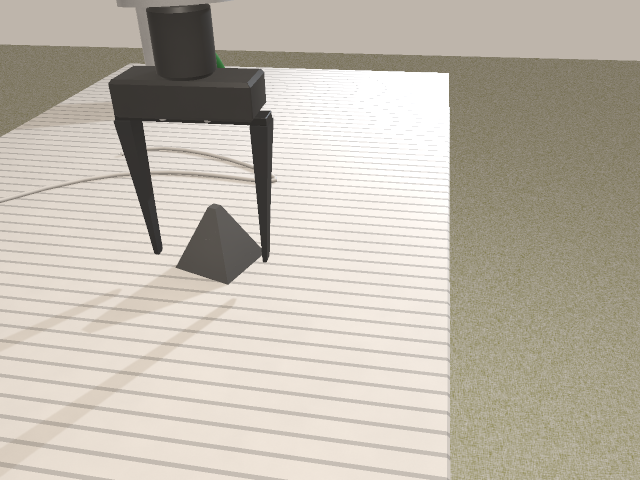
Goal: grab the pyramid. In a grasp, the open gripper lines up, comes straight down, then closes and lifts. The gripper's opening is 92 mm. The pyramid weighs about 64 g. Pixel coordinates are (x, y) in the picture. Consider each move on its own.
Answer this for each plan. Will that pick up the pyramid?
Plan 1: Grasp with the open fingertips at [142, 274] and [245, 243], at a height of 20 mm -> No
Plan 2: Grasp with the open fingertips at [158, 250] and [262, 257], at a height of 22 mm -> No
